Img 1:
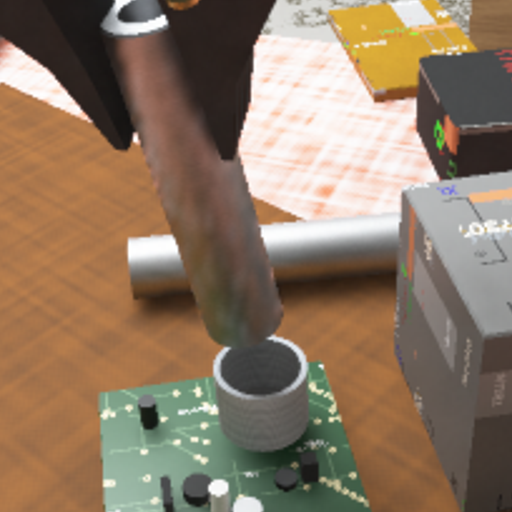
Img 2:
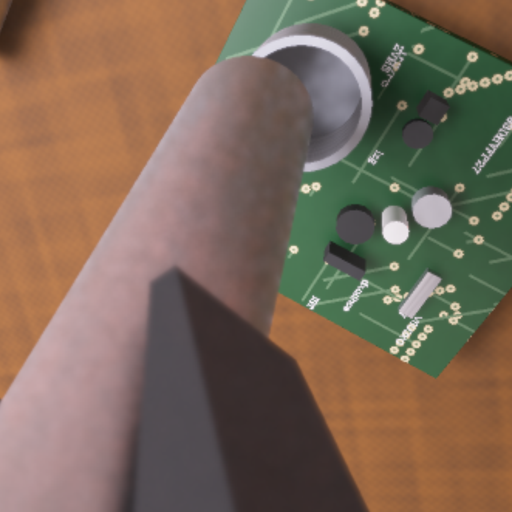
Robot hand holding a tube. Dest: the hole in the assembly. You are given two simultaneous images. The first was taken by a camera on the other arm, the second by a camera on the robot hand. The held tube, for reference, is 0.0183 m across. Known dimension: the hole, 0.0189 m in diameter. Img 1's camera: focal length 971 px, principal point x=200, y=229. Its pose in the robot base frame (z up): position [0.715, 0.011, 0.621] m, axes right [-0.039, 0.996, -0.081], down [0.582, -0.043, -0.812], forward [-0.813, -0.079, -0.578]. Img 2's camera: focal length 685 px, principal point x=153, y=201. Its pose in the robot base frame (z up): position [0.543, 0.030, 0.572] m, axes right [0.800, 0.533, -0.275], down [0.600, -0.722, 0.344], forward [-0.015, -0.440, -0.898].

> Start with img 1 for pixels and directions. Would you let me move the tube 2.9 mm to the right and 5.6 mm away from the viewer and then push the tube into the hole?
No. That move goes the wrong way. Swing the tube's back end 9.4° to the right and 5.2° away from the viewer, pivoting on its leading end. Shift the tube 2.9 mm to the right and 5.6 mm toward the viewer. Then slide it straight in.
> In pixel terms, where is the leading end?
x=244, y=318
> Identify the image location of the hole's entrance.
x=260, y=366
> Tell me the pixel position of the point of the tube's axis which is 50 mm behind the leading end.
x=190, y=147
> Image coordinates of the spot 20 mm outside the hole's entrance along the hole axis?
x=256, y=300
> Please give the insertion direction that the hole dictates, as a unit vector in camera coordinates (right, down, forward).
[0.08, 0.81, 0.58]
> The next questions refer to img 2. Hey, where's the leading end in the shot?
x=249, y=116
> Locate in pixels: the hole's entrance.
x=299, y=106
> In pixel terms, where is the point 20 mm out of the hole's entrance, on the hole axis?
x=286, y=139
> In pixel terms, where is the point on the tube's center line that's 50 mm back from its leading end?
x=154, y=354
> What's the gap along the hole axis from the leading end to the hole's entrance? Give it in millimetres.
10.2 mm
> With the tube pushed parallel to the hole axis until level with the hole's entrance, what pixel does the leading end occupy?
x=259, y=101
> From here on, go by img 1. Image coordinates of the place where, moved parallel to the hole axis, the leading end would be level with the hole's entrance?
x=246, y=350
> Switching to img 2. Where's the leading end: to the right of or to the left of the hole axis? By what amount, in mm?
left, 6.3 mm
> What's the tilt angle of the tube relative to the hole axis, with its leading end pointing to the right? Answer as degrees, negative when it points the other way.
0.5
